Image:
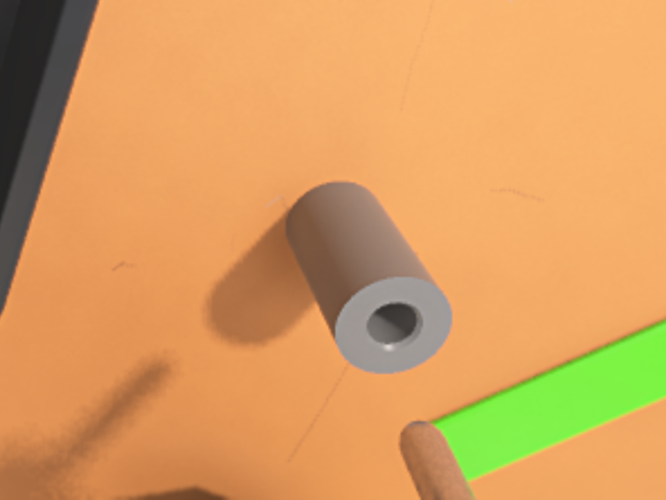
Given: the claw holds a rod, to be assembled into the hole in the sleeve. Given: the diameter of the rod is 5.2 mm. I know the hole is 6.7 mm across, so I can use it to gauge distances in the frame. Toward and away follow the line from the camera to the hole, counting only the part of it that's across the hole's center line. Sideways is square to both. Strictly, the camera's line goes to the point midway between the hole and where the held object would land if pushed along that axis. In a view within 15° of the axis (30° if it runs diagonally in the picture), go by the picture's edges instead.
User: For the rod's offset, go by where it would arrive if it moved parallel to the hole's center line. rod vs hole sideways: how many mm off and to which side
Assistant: 4 mm, left
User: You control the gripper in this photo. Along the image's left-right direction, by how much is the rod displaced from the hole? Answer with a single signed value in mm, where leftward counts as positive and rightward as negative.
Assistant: +4 mm
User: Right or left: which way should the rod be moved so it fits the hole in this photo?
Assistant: right
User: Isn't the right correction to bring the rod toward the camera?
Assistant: No
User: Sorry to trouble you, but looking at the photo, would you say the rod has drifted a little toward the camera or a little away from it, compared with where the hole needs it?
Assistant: toward
